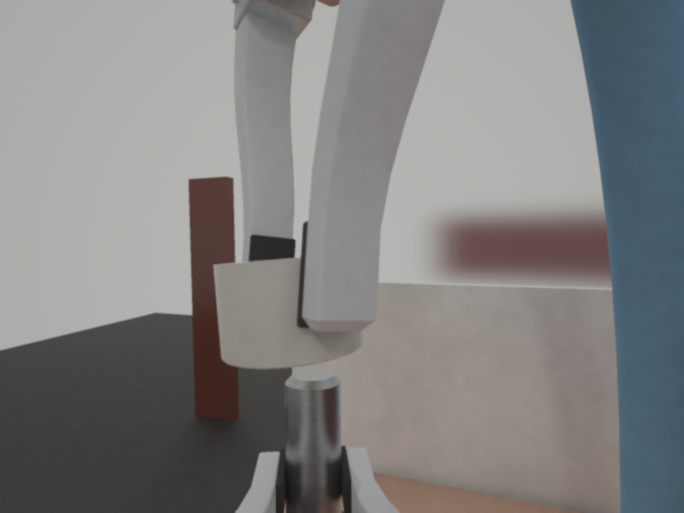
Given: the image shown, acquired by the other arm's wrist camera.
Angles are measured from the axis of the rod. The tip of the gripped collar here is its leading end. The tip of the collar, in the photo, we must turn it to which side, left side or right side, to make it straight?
left

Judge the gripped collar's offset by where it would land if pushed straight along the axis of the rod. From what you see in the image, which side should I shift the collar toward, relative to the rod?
The right

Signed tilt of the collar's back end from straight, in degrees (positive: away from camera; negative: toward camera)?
-2°

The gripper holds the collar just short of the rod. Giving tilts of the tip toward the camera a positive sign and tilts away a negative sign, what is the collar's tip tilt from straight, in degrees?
-2°

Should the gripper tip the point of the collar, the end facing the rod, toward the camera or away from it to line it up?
Toward the camera

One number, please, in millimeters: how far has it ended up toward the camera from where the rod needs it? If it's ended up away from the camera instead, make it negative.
+32.1 mm

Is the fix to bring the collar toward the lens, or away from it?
Away from the lens, 32.1 mm.

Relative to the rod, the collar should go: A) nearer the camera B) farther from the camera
B
